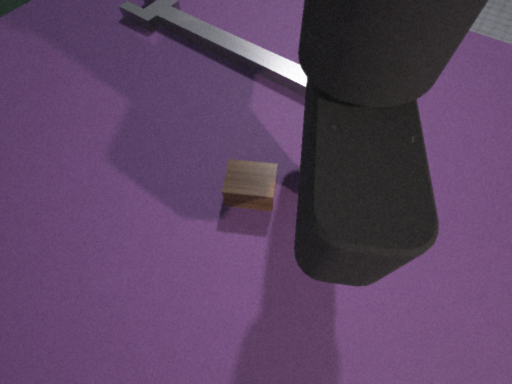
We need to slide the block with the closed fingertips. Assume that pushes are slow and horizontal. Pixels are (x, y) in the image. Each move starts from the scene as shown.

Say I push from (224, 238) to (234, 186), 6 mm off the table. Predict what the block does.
It slides, and turns clockwise by about 55° (seen from above).

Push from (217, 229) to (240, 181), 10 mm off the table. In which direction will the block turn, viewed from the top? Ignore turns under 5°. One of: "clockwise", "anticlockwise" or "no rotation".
clockwise
